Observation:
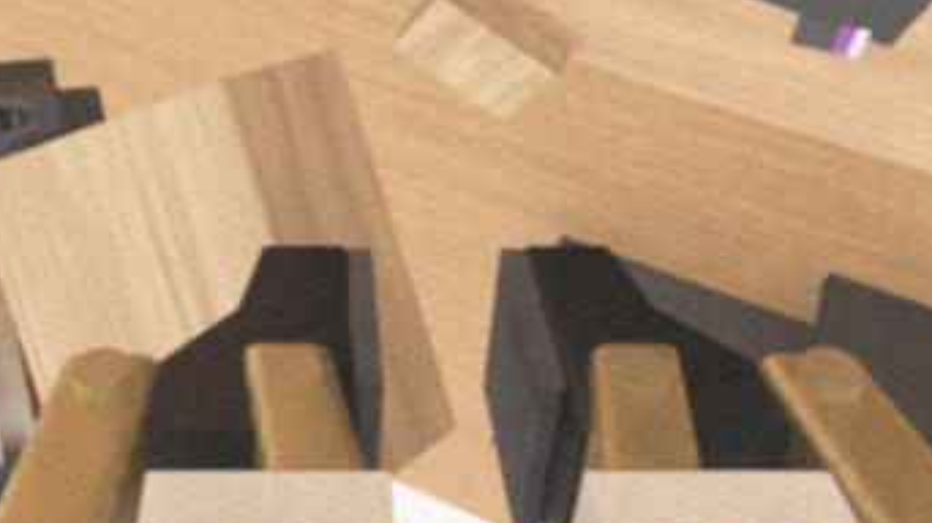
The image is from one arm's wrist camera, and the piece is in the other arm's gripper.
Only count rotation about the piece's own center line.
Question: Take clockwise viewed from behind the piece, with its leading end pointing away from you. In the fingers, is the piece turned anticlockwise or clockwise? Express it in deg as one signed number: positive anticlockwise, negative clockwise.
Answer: -8
